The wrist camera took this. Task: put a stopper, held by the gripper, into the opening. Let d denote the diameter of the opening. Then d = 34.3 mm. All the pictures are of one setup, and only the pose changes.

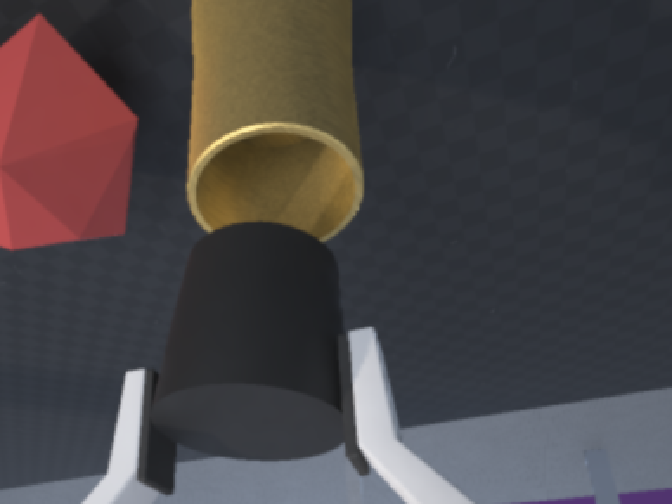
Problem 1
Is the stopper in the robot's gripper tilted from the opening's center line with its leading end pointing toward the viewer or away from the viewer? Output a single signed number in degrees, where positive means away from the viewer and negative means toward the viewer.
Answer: 1
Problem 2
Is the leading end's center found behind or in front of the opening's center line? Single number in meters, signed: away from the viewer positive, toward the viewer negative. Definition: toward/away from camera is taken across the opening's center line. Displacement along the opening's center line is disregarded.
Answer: 0.0008
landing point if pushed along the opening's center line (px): (261, 201)

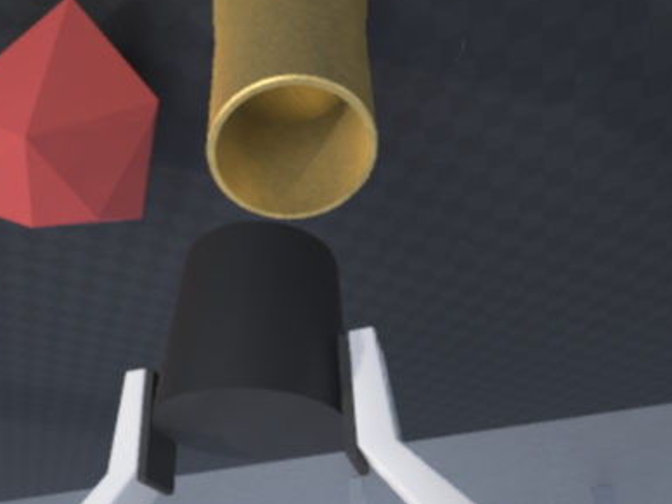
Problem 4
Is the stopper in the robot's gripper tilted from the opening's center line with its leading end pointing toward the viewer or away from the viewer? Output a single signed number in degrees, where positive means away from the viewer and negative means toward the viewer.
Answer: -4
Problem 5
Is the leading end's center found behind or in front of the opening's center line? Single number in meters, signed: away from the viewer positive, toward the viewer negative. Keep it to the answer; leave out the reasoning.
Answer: 0.0020
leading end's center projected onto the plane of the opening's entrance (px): (263, 165)

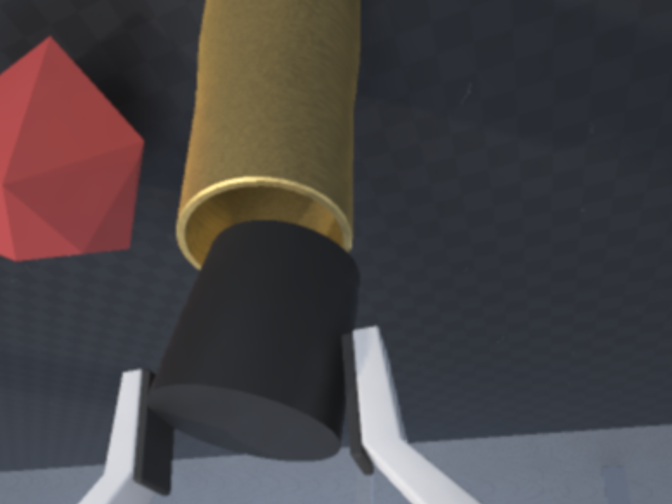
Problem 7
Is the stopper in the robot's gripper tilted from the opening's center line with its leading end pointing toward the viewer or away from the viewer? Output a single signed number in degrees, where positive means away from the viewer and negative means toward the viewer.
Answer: -2
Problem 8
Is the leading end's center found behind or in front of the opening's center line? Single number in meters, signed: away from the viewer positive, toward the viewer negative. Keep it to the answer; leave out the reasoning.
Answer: -0.0054
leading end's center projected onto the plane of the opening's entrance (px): (286, 229)

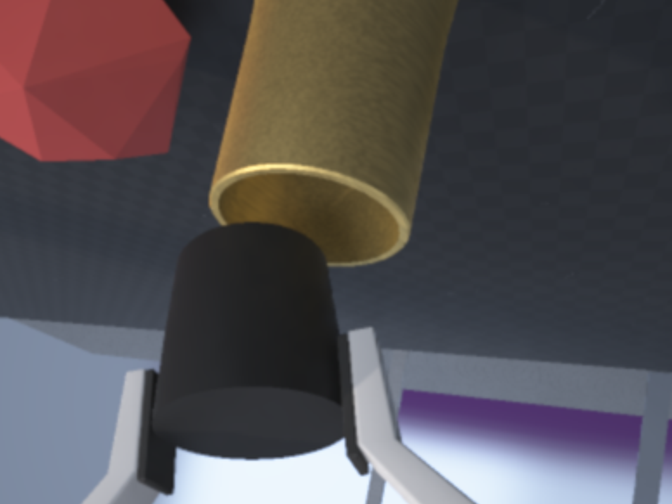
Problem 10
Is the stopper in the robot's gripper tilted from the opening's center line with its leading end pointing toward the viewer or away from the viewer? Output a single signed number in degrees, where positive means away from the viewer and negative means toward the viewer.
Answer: 17
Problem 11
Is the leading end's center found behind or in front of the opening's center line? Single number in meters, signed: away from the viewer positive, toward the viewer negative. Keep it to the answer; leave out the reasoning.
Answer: 0.0102
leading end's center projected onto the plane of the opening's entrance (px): (260, 237)

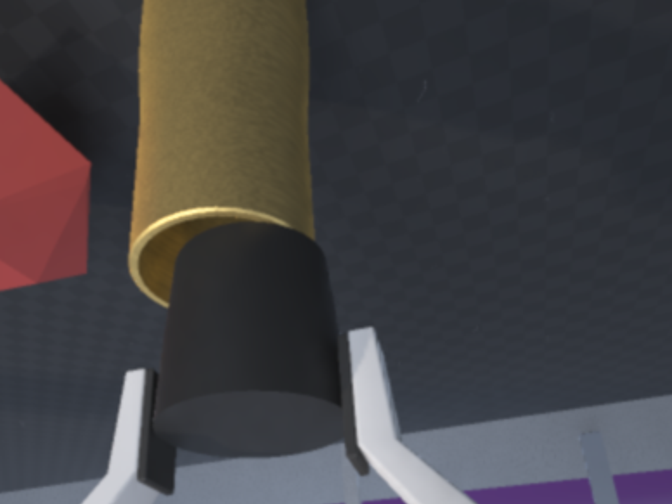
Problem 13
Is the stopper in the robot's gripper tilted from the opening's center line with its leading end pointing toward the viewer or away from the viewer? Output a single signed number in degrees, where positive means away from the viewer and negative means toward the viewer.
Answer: 0
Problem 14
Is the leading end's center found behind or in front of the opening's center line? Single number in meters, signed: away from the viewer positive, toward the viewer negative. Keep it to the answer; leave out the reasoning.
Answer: -0.0007
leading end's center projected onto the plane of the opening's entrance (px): (250, 271)

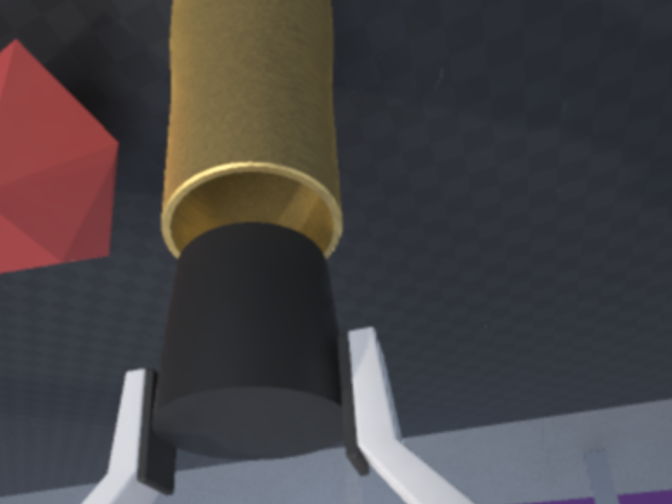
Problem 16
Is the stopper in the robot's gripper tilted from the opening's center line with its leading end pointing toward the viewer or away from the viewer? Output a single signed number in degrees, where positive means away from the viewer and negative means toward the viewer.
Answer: 0
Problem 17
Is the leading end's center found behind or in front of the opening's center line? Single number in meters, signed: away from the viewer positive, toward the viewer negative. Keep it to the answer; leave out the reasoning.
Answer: 0.0000
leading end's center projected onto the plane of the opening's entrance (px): (251, 234)

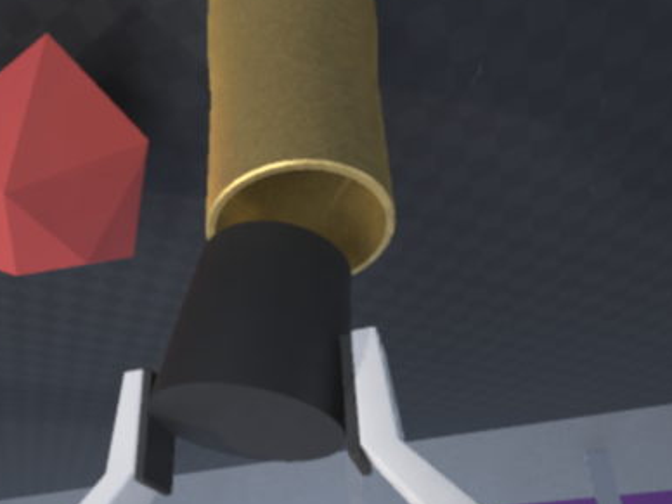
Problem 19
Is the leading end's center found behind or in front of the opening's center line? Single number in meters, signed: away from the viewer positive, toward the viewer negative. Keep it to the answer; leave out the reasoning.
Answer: 0.0029
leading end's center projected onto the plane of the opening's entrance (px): (275, 245)

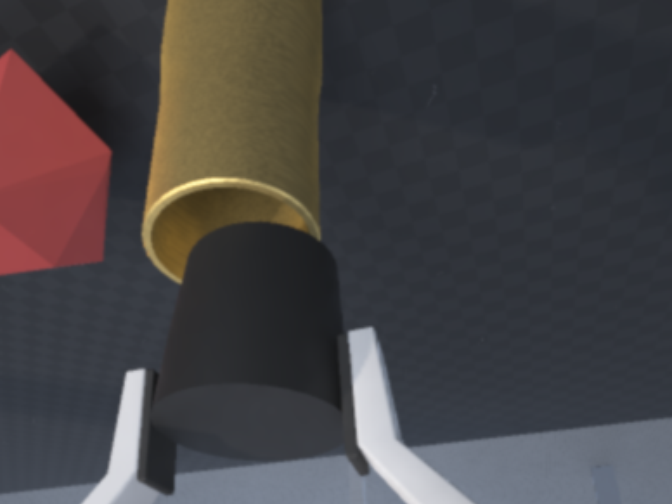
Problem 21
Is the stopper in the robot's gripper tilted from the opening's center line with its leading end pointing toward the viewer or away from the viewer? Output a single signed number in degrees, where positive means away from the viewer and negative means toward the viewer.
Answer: 0
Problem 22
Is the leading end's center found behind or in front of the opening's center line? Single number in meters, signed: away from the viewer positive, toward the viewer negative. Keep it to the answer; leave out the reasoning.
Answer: -0.0025
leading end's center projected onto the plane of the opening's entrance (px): (262, 240)
